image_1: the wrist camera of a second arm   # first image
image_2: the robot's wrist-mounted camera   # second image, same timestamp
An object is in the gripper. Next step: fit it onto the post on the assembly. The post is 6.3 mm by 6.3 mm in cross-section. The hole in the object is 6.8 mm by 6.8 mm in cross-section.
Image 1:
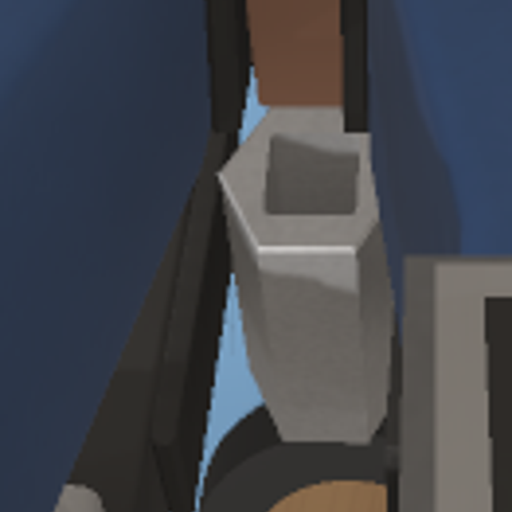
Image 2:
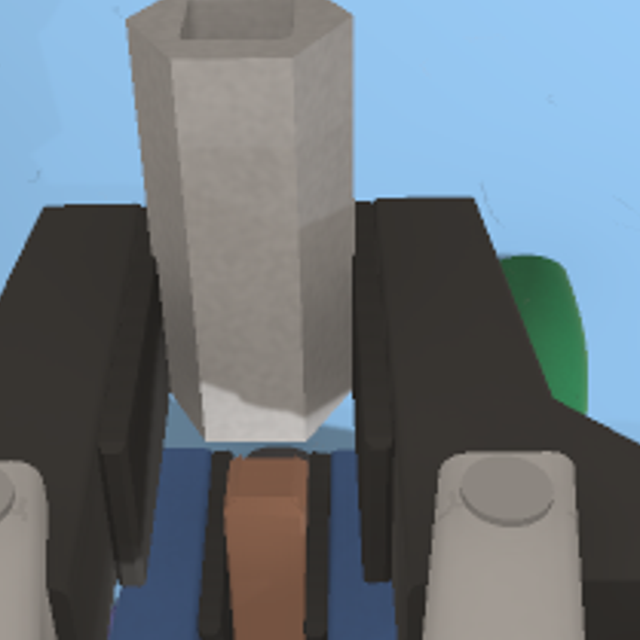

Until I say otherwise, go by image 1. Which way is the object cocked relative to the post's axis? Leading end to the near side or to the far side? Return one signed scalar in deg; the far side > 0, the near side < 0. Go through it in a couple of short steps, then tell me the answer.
Leading end at (312, 173)
20 mm back along its center line: (325, 312)
If it were straight, that would be at (324, 314)
The difference has a component of 1.6 px to the far side
At about 11.73 px/mm, that's 1.6 / 11.73 = 0.1 mm
Its rear end leans asin(0.1 / 20) = 0° that way
Answer: 0
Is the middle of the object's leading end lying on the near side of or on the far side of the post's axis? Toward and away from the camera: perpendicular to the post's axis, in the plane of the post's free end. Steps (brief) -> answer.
Image 1: leading end at (312, 173), post at (307, 76)
Image 2: leading end at (260, 390), post at (266, 477)
Let g be the gap along the axis, d the offset away from image 1's camera, and s the offset to the right in image 1
s ≈ -0.2 mm
In image 1 it looks 6.9 mm out along the axis: 0.59 g - 0.81 d = 6.9
In image 2 it looks 6.4 mm out along the axis: 0.72 g + 0.67 d + 0.16 s = 6.4
Solving: g = 10.0 mm, d = -1.2 mm
Answer: near side
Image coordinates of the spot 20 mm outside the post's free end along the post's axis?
(320, 233)
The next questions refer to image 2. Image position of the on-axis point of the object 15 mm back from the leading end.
(250, 218)
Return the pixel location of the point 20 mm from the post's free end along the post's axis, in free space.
(254, 270)
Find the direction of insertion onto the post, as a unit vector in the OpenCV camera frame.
[0.03, 0.83, 0.56]
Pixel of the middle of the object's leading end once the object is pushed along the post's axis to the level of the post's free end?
(266, 487)
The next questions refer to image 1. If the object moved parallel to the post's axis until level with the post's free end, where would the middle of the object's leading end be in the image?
(305, 90)
